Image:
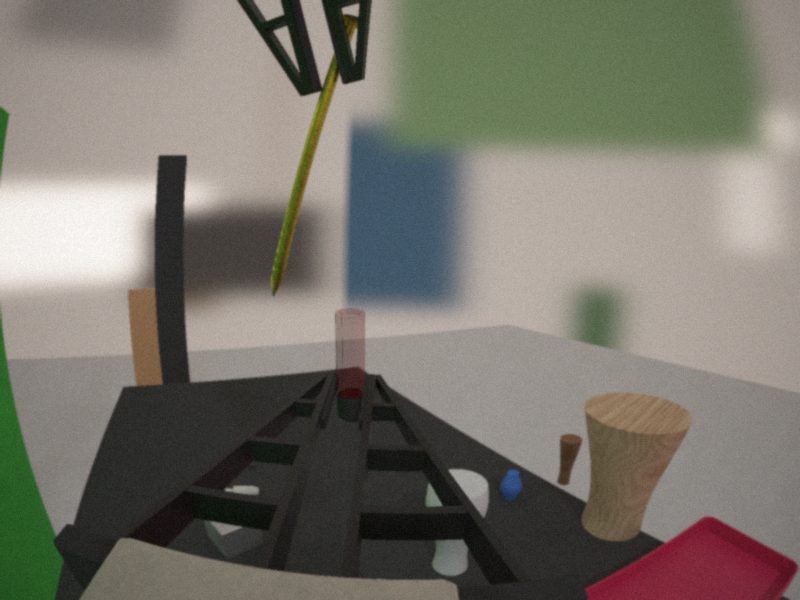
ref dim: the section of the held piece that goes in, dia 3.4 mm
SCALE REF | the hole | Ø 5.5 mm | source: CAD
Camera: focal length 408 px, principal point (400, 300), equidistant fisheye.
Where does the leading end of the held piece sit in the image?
(273, 296)
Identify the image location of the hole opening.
(350, 311)
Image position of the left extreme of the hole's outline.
(341, 311)
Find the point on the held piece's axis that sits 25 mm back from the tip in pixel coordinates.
(293, 210)
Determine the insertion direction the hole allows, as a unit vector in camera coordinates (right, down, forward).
[-0.03, 0.97, 0.23]
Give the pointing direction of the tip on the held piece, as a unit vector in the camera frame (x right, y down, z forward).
[-0.29, 0.92, 0.25]
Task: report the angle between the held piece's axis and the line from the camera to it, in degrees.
71
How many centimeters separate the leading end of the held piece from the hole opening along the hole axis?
0.85 cm
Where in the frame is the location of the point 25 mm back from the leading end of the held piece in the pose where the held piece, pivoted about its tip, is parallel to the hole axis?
(271, 207)
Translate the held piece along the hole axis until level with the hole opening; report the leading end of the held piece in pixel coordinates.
(274, 324)
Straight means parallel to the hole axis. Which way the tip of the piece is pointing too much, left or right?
It points too much to the left.
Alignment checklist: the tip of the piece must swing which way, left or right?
right
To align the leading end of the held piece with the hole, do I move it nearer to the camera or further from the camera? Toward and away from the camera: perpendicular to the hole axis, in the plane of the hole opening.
further
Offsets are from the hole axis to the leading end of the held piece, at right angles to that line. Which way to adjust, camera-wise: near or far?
Far.
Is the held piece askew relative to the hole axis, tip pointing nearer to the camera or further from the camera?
further
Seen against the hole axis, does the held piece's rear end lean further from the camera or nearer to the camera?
nearer
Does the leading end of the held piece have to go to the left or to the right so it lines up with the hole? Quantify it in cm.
2.34 cm right
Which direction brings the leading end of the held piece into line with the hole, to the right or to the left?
right
